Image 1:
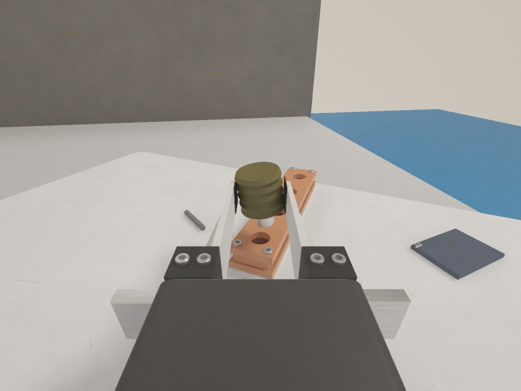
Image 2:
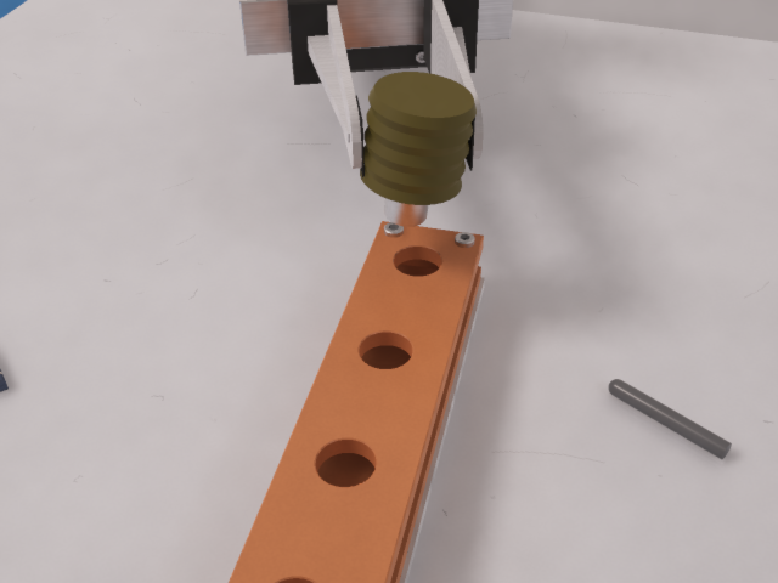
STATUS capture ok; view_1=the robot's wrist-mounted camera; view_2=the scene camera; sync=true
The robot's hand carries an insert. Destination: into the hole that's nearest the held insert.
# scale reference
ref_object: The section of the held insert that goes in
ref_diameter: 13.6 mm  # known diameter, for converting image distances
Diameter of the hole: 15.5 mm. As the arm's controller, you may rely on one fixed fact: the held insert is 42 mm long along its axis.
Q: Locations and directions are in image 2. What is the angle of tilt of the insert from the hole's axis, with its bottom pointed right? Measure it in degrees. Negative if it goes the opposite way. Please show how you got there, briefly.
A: Bottom at (405, 215)
30 mm back along its center line: (418, 129)
If it were straight, that would be at (405, 131)
The difference has a component of 13.1 px right
At about 3.41 px/mm, that's 13.1 / 3.41 = 3.8 mm
Its rear end leans asin(3.8 / 30) = 7° that way, so its bottom points left
Answer: -7
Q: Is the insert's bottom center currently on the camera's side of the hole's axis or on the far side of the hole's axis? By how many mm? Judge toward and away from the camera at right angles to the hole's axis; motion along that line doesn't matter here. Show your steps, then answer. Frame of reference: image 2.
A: Image 2: bottom at (405, 215), hole at (417, 260)
Image 1: bottom at (265, 222), hole at (260, 237)
Let g be the gap along the axis, d the offset away from image 2's camera, and s the offset to the right in image 2
s ≈ -4.2 mm
In image 2 it looks 14.1 mm out along the axis: 0.78 g + 0.62 d + 0.01 s = 14.1
In image 1 it looks 11.3 mm out along the axis: 0.79 g - 0.6 d + 0.09 s = 11.3
Solving: g = 16.4 mm, d = 2.2 mm
Answer: 2.2 mm to the far side
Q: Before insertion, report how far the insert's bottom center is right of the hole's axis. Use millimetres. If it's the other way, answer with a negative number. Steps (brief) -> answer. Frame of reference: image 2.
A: Bottom at (405, 215), hole at (417, 260)
Gap along the axis ≈ 16.4 mm
Pushed straight in, it lands at (404, 256)
Its miss has a component of 13.0 px left
Scale that way ≈ 3.09 px/mm
Offset = 13.0 / 3.09 = 4.2 mm
Answer: -4.2
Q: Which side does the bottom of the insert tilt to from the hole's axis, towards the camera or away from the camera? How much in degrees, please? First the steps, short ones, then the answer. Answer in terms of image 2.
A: If it were straight, the insert would be seen about 54° from end-on
It's seen about 57° from end-on
Its rear end leans 57 - 54 = 3° away from the camera, so its bottom points towards the camera
Answer: 3° towards
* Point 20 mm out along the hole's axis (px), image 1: (260, 215)
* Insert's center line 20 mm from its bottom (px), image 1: (261, 198)
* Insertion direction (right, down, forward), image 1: [0.00, 0.88, 0.47]
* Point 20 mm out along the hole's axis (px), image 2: (418, 209)
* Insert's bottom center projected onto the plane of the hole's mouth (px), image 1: (265, 240)
